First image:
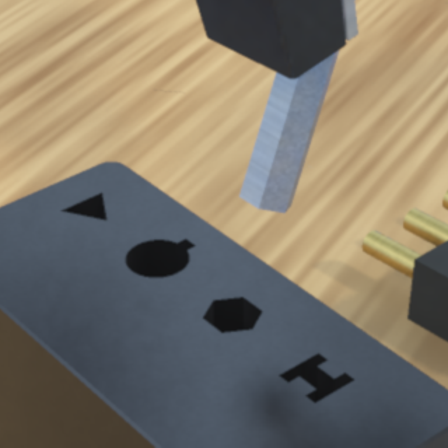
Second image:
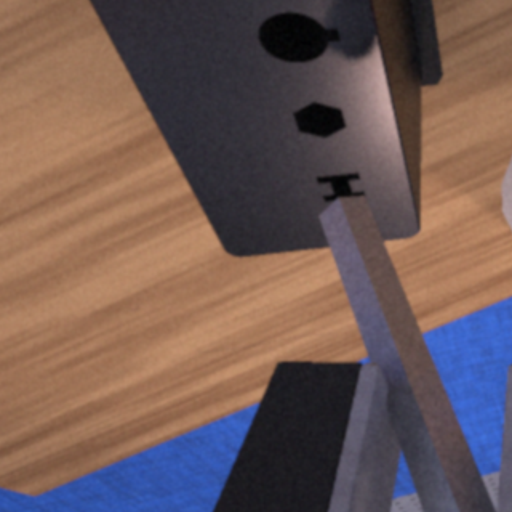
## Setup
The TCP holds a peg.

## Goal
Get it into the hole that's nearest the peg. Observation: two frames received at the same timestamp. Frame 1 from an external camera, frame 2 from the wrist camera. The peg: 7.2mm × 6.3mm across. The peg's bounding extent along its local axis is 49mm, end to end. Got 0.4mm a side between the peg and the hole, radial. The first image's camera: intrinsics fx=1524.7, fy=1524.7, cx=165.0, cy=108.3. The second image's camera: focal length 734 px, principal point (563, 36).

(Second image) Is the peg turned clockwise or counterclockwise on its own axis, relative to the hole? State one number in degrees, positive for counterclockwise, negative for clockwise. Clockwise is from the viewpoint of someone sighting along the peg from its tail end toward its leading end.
3

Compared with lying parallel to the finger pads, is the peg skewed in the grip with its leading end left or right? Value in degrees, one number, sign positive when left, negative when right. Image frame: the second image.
30

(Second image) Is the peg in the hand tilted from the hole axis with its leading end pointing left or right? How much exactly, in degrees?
Left, 20°

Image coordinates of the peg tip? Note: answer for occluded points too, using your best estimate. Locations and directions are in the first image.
(265, 201)

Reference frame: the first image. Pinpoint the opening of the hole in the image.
(232, 314)

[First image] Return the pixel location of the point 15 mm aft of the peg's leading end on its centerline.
(298, 93)

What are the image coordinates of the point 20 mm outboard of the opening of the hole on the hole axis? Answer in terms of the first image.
(230, 189)

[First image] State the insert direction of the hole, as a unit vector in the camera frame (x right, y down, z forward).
[0.04, 0.86, 0.51]

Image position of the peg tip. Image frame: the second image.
(345, 213)

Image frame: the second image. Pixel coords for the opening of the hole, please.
(320, 120)

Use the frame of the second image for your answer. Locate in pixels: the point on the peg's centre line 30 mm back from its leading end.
(424, 419)

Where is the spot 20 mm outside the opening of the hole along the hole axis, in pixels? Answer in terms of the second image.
(303, 234)

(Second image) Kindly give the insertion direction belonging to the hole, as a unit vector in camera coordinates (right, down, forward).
[-0.14, -0.66, 0.74]

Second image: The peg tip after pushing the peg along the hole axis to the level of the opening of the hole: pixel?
(354, 121)

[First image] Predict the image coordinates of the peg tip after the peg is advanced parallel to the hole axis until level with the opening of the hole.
(265, 303)

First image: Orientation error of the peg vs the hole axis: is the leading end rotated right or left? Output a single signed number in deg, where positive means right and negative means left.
-16

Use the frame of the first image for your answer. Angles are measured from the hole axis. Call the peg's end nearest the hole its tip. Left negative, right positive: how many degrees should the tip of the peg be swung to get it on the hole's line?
16°
